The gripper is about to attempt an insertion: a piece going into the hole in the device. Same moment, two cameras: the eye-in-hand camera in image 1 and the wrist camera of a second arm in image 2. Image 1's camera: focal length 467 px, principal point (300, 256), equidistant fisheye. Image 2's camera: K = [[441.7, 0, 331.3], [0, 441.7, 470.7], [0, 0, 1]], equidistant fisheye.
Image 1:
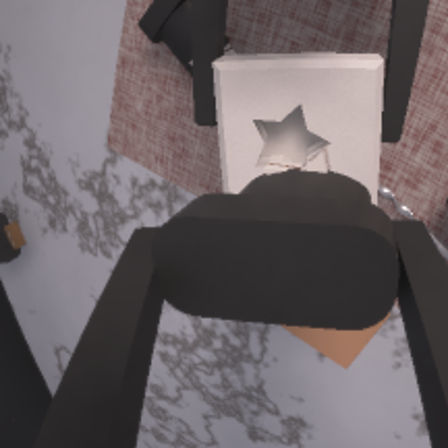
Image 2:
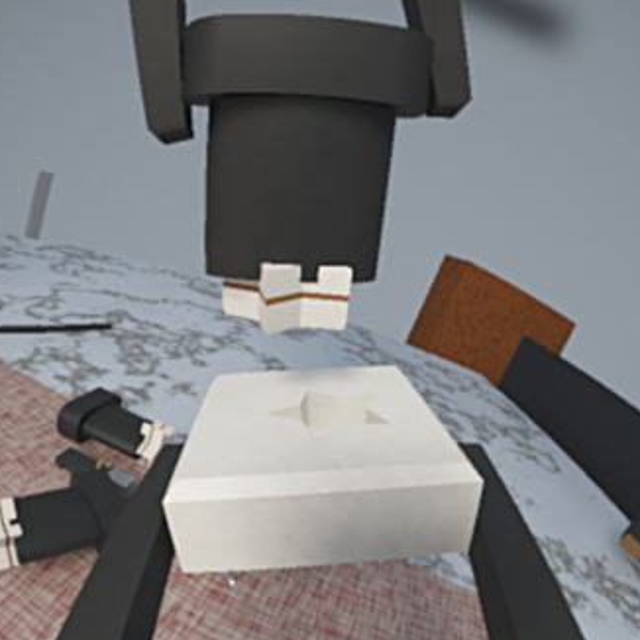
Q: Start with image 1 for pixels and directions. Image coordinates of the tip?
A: (311, 187)

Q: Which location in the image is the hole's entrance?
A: (288, 143)

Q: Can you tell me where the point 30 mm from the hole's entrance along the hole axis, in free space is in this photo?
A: (278, 183)

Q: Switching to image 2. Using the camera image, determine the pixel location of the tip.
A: (288, 314)

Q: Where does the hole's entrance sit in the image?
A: (330, 410)

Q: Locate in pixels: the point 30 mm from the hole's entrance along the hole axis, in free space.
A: (327, 247)

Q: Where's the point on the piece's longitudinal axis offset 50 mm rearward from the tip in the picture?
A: (309, 46)

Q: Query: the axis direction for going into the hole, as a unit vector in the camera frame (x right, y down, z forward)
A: [0.01, 0.86, 0.51]

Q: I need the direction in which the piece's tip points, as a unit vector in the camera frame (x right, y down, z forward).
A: [-0.09, 0.78, 0.62]

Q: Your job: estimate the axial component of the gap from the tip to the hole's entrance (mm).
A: 17 mm

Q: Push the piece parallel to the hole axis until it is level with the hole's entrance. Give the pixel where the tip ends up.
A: (292, 399)

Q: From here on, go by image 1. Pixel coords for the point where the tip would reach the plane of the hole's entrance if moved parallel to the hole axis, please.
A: (312, 164)

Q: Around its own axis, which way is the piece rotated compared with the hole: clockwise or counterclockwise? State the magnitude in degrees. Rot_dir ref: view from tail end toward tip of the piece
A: Clockwise, 1°

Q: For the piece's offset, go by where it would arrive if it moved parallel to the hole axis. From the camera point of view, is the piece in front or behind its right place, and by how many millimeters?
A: Behind, 5 mm

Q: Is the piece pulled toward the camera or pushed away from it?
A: pushed

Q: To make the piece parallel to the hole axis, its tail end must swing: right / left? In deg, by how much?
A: Right, 6°

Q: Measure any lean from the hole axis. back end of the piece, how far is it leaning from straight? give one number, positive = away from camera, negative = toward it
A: -8°
